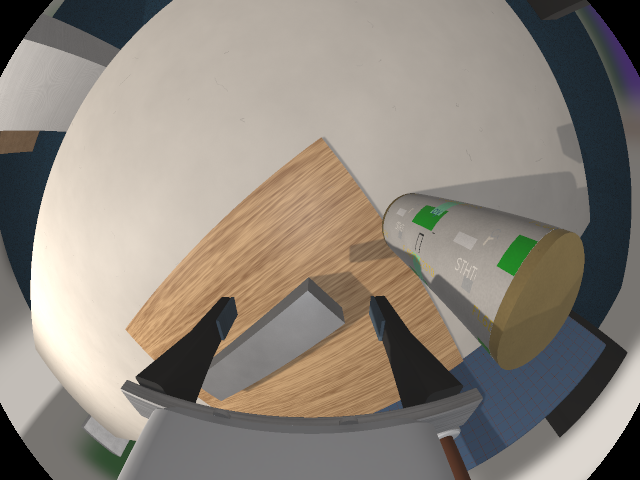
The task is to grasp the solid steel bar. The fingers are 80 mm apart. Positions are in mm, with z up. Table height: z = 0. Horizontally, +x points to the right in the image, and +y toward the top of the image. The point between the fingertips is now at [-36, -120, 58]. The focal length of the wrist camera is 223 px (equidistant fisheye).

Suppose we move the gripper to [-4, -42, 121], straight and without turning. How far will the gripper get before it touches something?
About 30 mm

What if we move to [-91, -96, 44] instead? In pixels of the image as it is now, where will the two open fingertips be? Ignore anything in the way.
[168, 259] and [276, 260]

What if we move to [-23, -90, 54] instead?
[252, 258] and [393, 255]

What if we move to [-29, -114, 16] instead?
[260, 271] and [366, 269]

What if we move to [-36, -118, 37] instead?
[245, 287] and [363, 286]

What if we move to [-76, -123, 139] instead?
[108, 392] and [289, 444]

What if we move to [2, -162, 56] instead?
[300, 356] and [411, 347]

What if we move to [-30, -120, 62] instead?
[243, 309] and [380, 307]
